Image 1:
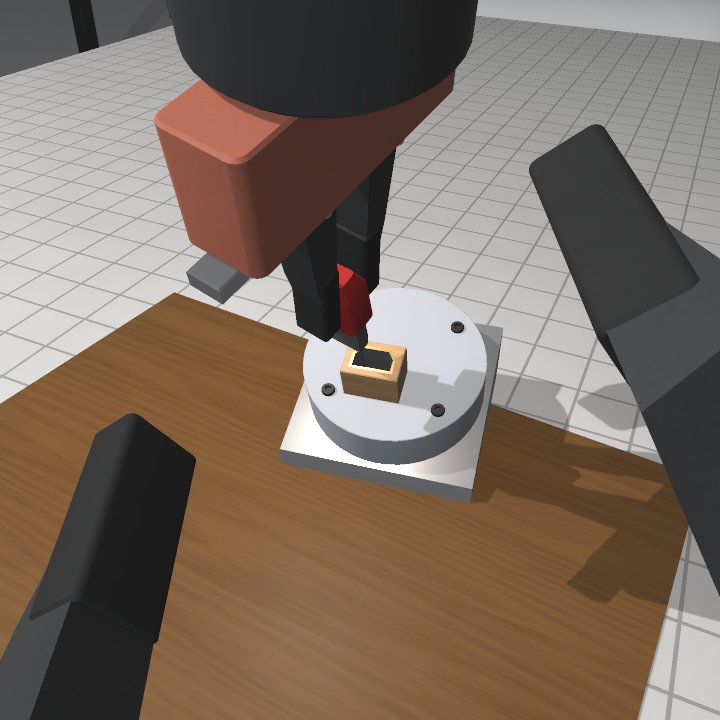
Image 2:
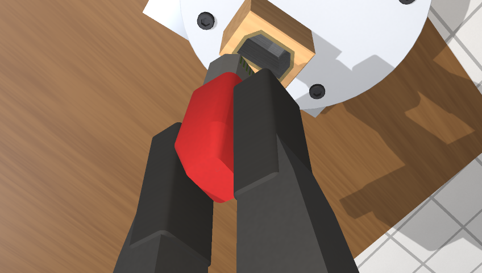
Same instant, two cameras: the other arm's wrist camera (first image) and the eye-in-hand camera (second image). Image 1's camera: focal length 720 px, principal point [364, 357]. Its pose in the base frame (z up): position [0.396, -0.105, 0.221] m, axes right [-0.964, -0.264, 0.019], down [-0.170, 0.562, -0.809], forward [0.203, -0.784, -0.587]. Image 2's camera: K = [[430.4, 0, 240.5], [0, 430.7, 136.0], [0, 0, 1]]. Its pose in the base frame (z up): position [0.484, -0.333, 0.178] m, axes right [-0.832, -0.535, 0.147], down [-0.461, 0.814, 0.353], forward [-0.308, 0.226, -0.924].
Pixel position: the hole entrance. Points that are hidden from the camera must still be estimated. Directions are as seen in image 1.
[373, 359]
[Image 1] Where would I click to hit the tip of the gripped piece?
[350, 337]
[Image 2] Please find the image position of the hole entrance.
[266, 55]
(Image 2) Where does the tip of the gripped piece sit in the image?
[239, 75]
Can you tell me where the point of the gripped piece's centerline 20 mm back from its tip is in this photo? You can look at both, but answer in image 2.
[229, 122]
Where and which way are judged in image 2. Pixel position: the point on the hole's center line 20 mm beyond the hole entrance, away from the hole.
[266, 91]
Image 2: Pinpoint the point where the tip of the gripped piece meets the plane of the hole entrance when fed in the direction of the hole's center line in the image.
[242, 48]
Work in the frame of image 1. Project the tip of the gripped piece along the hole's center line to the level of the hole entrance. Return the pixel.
[354, 360]
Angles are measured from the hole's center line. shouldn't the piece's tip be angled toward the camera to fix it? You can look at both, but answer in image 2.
no
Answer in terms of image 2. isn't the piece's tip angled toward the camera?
yes
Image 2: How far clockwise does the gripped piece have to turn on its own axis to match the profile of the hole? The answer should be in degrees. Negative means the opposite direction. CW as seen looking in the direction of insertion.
-20
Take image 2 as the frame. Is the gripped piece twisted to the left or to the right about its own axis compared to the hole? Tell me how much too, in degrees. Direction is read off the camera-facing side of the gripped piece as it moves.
20 deg right
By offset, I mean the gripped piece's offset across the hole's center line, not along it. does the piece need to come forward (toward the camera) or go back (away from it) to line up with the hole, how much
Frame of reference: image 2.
back, 2 mm
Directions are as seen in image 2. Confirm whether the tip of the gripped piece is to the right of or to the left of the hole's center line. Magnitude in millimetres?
7 mm left
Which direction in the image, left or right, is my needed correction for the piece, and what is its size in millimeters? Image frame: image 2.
Right, 7 mm
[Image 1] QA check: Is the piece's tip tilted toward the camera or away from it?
The tip is tilted 2° away from the camera.
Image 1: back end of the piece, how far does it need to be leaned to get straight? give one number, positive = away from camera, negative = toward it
+2°
